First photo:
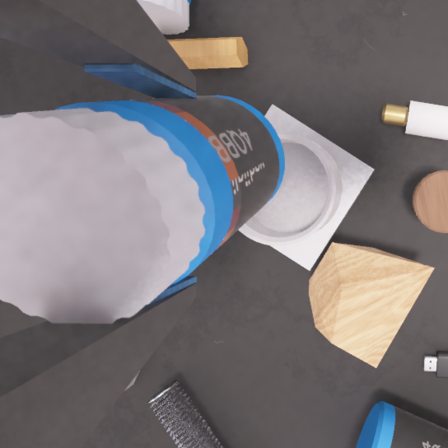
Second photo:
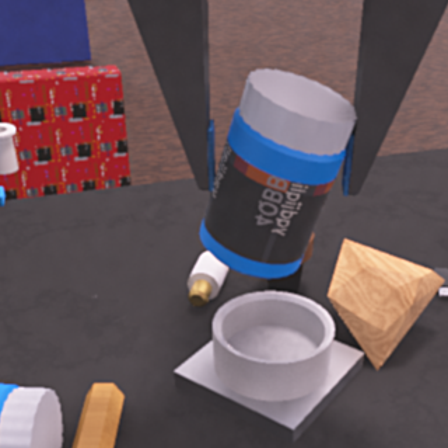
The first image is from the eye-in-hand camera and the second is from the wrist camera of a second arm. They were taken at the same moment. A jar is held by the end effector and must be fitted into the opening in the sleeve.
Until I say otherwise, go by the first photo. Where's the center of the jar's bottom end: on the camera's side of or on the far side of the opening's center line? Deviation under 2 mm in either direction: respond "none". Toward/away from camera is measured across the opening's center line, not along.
far side

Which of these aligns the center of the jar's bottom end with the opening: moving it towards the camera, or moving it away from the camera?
towards

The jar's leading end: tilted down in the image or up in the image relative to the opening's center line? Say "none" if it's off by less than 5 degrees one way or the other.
up
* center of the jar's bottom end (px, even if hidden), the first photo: [226, 157]
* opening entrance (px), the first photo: [278, 188]
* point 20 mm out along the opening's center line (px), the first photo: [263, 188]
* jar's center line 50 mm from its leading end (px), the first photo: [123, 200]
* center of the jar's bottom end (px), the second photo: [249, 249]
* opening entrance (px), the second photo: [273, 325]
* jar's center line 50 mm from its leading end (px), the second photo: [288, 138]
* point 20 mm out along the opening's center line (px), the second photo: [275, 288]
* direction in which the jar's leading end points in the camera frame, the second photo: [-0.31, 0.73, 0.61]
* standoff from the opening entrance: 41.8 mm
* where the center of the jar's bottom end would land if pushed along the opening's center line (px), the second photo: [247, 330]
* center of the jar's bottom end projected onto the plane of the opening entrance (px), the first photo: [267, 163]
